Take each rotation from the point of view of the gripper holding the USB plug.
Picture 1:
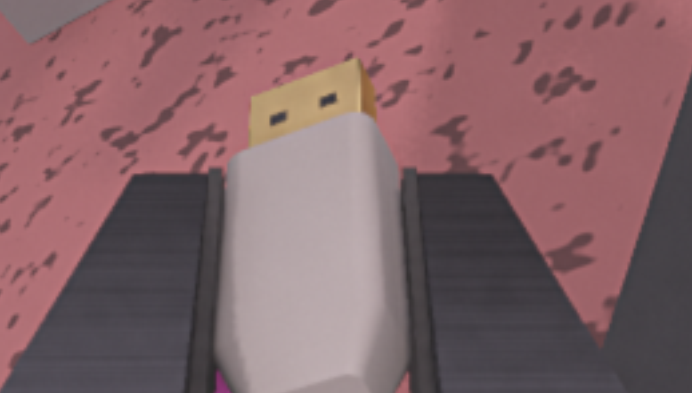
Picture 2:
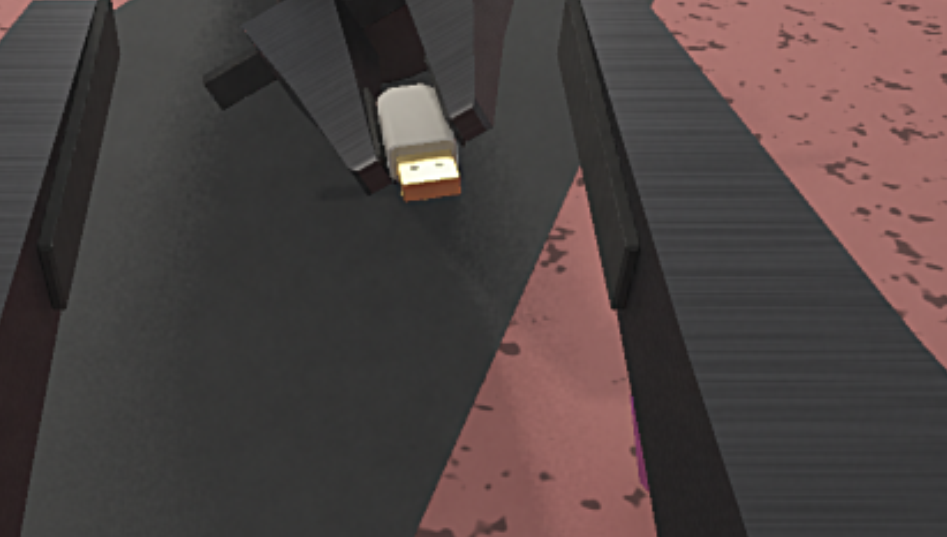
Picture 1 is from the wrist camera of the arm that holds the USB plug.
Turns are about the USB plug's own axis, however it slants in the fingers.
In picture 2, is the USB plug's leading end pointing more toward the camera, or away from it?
Toward
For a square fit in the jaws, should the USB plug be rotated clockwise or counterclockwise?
Clockwise
